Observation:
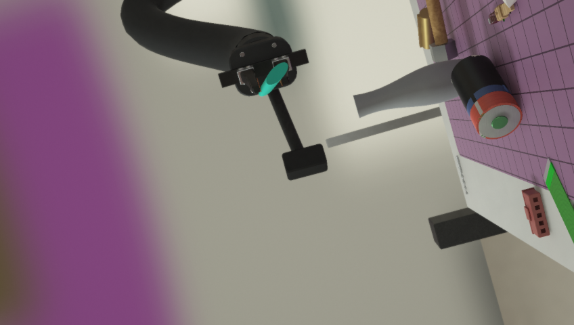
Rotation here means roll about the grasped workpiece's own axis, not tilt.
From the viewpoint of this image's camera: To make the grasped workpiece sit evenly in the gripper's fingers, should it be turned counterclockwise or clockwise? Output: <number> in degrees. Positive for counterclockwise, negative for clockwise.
-30
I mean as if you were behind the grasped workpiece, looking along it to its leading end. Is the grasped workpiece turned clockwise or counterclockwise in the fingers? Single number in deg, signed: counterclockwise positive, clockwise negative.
-30
